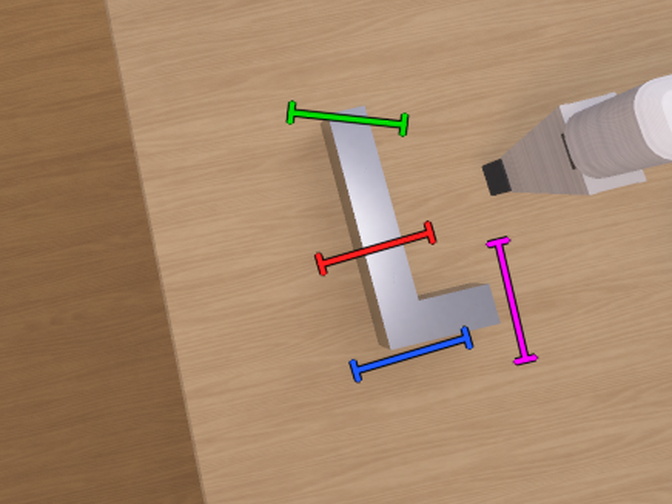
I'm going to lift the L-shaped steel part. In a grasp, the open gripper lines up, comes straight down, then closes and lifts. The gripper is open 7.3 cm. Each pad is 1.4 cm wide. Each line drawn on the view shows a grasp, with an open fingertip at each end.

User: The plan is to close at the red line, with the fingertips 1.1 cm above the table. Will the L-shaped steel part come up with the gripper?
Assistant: Yes
